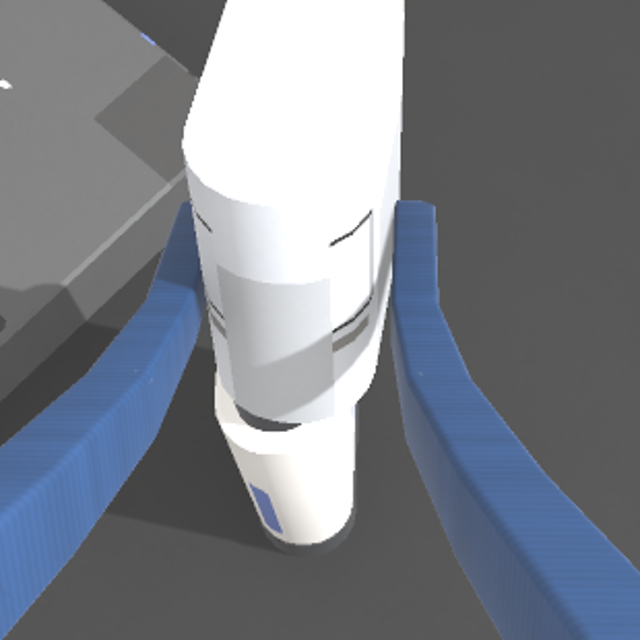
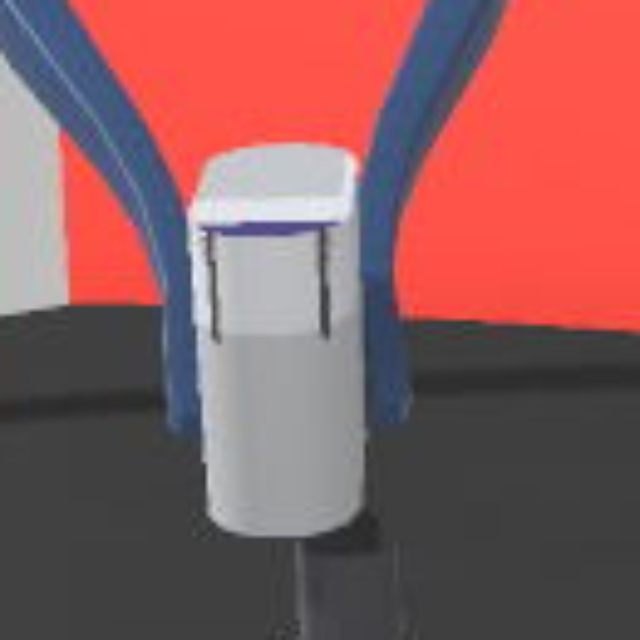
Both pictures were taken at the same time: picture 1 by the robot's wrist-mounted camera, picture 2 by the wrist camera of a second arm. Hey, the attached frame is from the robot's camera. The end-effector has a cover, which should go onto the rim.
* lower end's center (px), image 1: (311, 297)
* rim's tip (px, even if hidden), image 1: (267, 283)
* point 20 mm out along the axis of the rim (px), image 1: (244, 186)
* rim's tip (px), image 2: (344, 531)
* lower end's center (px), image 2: (289, 473)
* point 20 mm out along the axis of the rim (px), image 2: (335, 314)
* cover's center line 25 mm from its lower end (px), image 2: (276, 217)
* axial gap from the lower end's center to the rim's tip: 5 mm
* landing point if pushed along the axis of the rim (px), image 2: (292, 526)
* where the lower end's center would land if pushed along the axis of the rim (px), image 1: (314, 317)

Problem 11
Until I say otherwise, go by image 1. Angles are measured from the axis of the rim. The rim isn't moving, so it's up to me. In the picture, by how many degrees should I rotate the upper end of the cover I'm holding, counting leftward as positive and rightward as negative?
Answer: 4°

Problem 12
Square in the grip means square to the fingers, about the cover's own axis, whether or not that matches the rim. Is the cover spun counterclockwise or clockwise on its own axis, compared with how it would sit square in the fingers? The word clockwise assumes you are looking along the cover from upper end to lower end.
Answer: clockwise

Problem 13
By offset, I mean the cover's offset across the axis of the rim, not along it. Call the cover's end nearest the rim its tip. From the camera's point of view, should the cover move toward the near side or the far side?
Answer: Toward the far side.

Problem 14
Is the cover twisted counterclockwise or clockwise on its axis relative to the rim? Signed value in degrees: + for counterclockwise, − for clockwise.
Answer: -7

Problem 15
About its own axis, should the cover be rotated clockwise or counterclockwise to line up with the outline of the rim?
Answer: counterclockwise

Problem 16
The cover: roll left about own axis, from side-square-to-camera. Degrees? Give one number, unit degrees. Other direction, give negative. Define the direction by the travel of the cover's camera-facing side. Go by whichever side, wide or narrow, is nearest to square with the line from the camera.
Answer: 13

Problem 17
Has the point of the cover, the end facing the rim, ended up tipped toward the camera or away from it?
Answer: Toward the camera

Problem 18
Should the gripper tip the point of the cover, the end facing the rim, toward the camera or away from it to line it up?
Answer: Away from it
